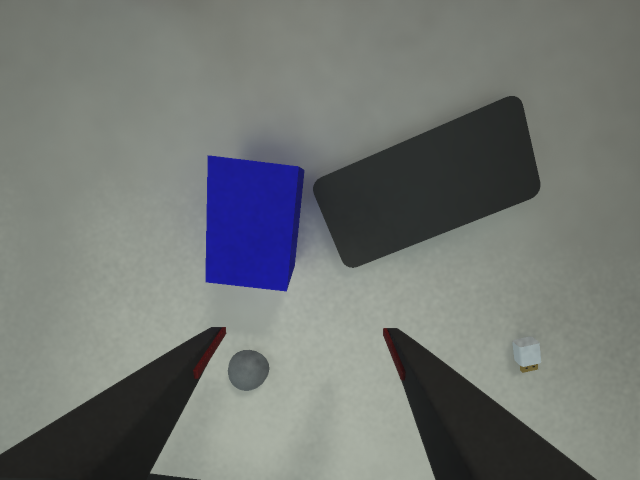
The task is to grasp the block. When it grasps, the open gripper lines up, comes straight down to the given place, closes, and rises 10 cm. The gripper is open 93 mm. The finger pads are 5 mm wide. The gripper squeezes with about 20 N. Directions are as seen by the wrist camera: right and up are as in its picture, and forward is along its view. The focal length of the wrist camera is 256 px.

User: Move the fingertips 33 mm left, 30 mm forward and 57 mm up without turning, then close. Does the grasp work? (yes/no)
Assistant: yes
